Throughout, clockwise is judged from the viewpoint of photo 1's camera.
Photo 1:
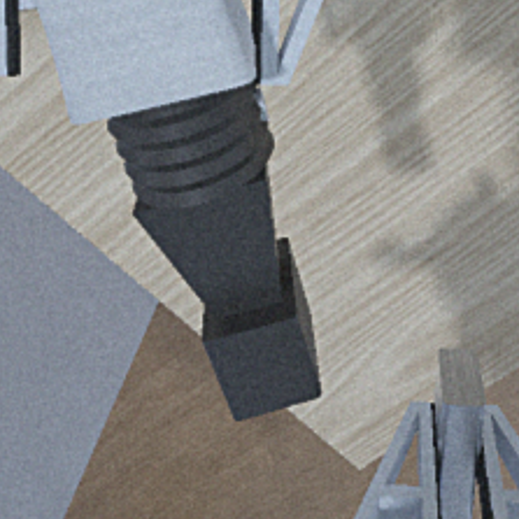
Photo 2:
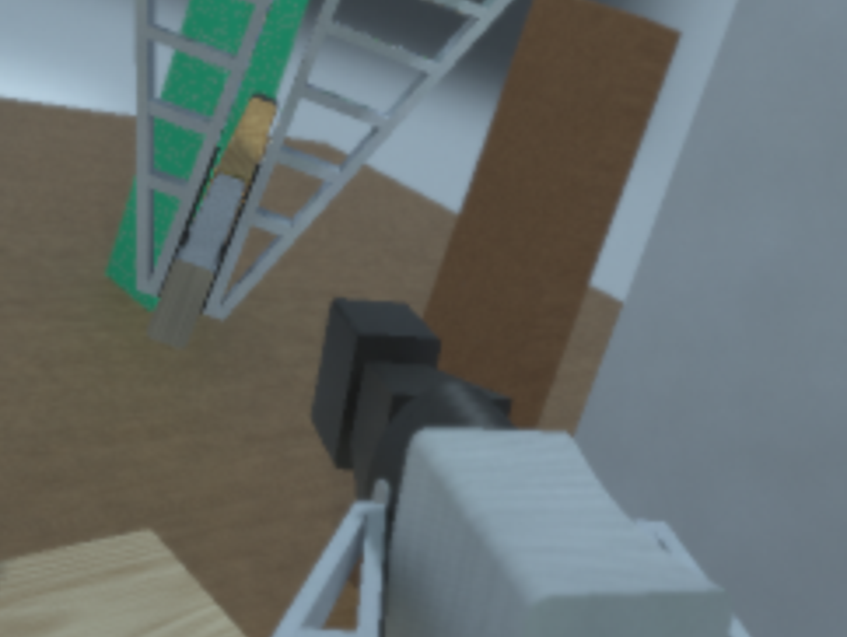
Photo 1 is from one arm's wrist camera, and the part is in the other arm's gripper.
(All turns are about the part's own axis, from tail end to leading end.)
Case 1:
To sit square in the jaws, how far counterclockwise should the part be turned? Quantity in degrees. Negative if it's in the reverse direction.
6.9
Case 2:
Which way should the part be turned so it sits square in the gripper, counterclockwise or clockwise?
Counterclockwise
